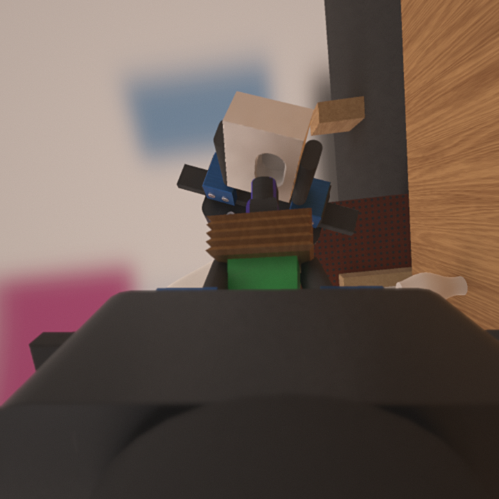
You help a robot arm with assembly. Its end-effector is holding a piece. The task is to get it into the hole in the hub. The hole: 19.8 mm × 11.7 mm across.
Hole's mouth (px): [269, 171]
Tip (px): [265, 186]
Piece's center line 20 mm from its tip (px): [265, 230]
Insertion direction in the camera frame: [0.30, -0.86, 0.41]
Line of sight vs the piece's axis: 63°
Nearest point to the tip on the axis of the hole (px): [266, 179]
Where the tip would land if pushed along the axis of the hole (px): [267, 178]
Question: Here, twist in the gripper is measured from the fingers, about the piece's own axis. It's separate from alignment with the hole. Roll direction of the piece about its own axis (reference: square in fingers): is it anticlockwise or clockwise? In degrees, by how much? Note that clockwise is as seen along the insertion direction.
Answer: 9° anticlockwise
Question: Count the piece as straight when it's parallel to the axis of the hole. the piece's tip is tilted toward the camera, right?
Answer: yes
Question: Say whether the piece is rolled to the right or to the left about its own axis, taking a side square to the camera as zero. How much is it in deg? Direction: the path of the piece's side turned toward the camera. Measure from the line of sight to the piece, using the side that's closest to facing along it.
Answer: 8° left
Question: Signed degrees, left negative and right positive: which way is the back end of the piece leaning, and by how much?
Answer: +19°
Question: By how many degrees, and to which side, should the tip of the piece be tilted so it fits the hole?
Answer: 19° to the right
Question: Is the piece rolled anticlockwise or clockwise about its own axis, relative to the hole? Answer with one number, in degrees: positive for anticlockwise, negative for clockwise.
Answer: 11
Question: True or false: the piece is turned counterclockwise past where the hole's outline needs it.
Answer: True
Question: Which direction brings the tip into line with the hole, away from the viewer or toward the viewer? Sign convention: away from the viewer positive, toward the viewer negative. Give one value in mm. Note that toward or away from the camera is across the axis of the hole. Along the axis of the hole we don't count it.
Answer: -4.9
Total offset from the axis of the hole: 4.9 mm
